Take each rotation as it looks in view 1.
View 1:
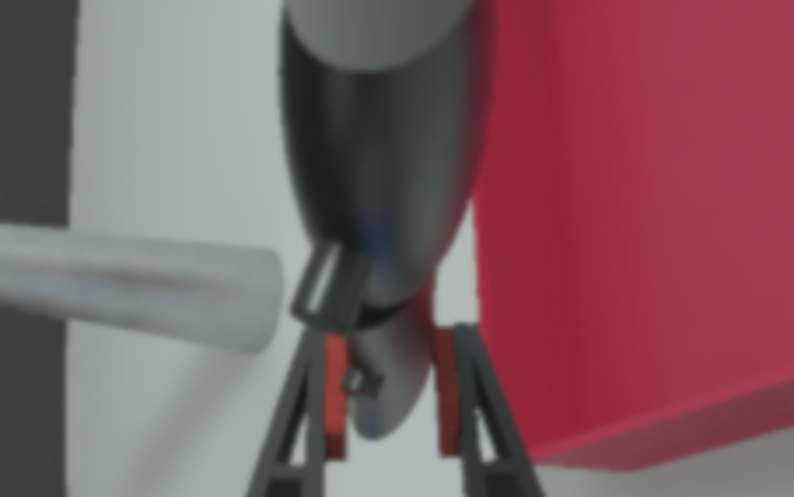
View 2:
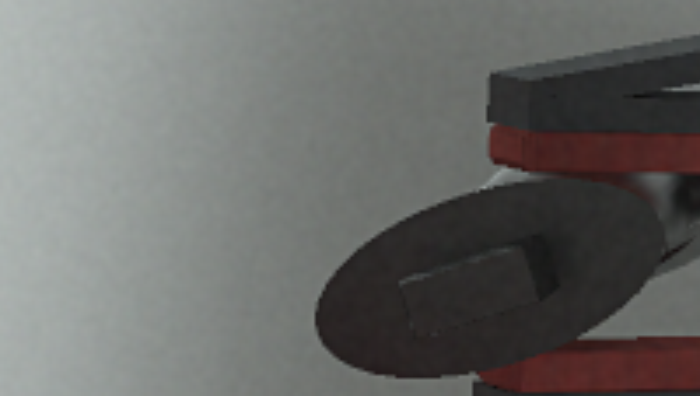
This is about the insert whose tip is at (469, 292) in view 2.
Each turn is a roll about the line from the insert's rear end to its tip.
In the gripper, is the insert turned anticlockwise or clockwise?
Clockwise
